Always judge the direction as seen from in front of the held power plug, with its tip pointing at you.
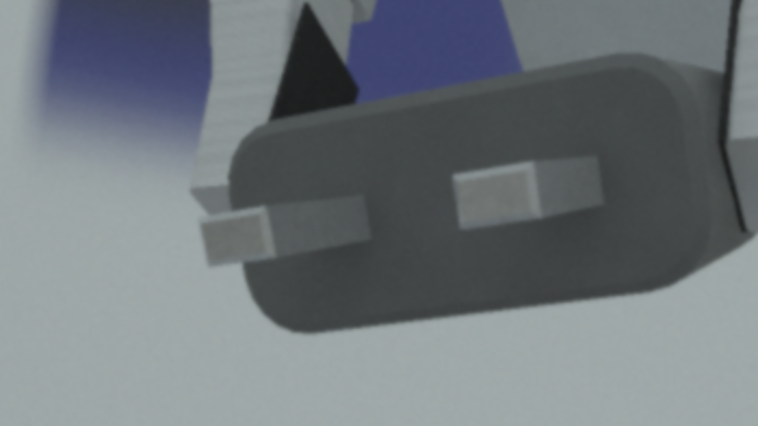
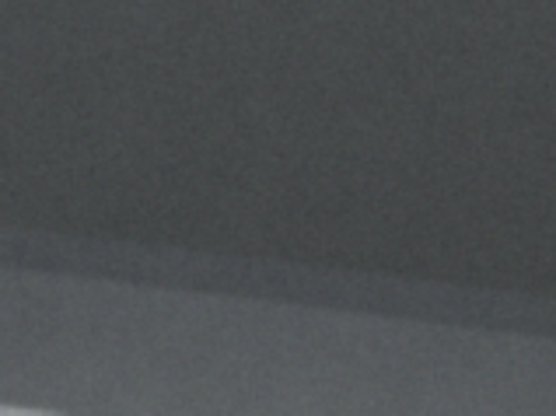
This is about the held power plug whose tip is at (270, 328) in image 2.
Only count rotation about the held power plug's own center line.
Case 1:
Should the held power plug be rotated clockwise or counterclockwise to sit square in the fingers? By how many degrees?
clockwise, 4°
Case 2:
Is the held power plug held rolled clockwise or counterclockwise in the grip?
counterclockwise
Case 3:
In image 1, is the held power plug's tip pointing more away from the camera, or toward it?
toward
